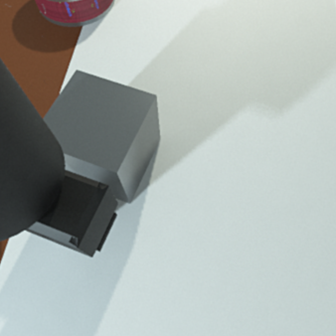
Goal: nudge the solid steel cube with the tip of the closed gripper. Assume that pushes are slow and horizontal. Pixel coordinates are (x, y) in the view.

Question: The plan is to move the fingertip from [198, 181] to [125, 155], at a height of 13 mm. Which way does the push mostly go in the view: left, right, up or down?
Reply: left

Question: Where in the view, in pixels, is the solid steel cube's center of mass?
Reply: [104, 139]

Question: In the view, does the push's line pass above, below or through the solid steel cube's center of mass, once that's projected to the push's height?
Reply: Through it

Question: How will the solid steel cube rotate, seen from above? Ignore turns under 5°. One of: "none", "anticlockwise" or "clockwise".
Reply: none
